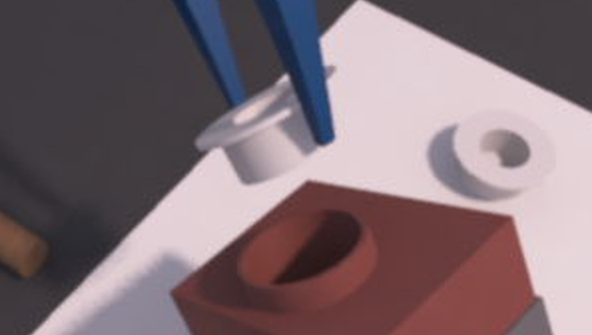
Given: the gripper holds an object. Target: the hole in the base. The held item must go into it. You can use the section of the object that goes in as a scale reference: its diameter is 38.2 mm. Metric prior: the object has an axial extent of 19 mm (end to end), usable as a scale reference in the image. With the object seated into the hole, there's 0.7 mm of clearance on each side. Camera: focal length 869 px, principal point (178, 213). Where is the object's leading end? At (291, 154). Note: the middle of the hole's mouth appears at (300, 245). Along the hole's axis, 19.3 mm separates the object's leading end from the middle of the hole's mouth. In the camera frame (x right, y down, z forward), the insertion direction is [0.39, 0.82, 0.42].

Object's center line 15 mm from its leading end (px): (270, 115)
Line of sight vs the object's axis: 77°
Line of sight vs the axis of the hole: 60°
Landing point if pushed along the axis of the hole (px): (310, 202)

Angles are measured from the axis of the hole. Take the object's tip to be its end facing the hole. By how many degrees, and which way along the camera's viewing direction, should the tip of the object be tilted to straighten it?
11° away from the camera

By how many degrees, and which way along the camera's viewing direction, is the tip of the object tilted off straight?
11° toward the camera

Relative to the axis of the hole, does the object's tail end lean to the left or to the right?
Left

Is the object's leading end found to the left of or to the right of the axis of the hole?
Right

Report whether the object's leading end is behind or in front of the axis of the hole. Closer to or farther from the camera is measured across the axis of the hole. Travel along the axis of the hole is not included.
Behind
